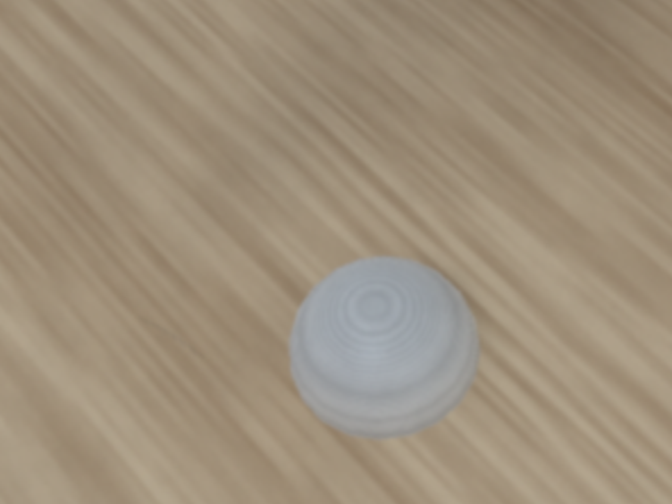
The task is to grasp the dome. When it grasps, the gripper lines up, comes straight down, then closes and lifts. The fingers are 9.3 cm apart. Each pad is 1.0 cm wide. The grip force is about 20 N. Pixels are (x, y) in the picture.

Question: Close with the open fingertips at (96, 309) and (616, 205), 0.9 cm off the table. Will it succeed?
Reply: No
